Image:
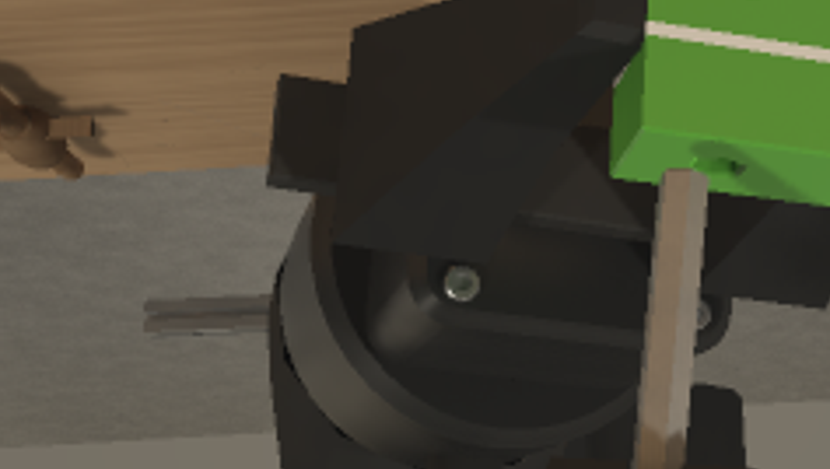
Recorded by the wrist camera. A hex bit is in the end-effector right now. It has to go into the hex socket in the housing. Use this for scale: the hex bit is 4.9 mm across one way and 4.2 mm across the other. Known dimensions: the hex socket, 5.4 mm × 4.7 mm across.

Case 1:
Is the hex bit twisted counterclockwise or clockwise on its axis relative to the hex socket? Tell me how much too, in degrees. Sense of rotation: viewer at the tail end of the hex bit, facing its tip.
Unclear from this view: somewhere between 18° clockwise and 14° counterclockwise. A closer look or another angle would help.
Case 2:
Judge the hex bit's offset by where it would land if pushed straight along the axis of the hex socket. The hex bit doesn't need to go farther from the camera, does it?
Yes, it does.
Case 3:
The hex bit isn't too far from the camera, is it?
No, it isn't.
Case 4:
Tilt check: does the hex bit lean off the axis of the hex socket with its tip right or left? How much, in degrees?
3° right
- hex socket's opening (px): (716, 168)
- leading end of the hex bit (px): (684, 174)
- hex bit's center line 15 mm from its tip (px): (670, 327)
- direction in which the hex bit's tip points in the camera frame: [0.09, -0.97, 0.22]
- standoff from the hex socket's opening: 4.2 mm
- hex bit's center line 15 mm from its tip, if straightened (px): (678, 327)
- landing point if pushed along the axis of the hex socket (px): (686, 132)
